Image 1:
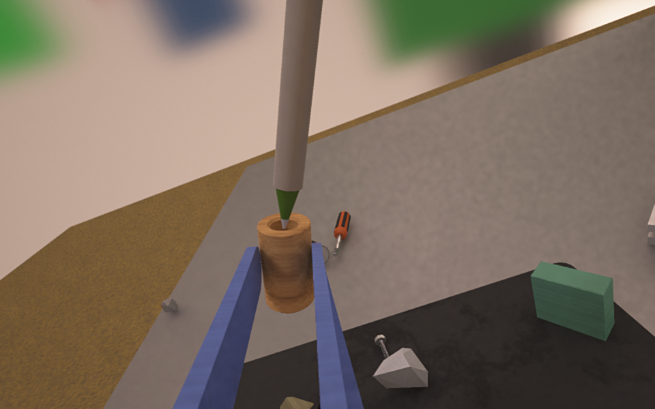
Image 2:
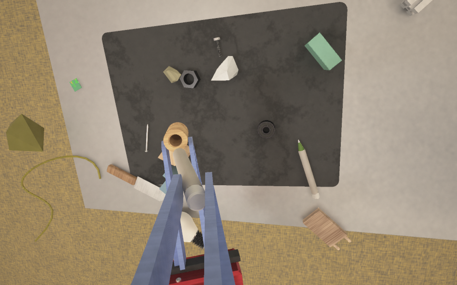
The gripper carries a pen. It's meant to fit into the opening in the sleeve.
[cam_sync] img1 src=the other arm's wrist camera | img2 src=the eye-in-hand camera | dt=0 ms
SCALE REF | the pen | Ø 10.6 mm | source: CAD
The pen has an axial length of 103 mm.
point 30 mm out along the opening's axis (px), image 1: (277, 149)
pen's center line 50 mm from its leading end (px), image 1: (296, 90)
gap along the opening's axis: 1.4 mm

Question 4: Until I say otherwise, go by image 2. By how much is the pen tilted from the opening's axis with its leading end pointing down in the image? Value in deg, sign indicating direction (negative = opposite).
0
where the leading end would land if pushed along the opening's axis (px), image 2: (177, 148)

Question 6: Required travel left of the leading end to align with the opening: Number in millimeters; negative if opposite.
1.2

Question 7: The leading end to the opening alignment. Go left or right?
left

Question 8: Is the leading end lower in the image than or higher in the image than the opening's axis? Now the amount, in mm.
lower, 7.1 mm

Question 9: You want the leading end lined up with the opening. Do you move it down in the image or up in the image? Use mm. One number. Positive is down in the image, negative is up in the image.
-7.1
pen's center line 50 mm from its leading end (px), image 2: (184, 167)

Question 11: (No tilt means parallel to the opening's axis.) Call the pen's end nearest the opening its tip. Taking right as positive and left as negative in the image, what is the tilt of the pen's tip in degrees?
-9°

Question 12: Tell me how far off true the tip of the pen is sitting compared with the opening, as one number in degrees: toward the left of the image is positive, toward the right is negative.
9°
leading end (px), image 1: (284, 228)
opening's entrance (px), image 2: (175, 140)
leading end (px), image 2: (177, 148)
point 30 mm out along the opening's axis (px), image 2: (173, 149)
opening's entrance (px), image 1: (284, 223)
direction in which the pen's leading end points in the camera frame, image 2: [-0.29, -0.23, 0.93]
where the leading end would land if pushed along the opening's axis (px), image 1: (284, 231)
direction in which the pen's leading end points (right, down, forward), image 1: [-0.13, 0.91, 0.39]

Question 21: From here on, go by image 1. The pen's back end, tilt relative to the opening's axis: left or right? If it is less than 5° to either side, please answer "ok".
right

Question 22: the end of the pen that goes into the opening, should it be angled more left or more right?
right
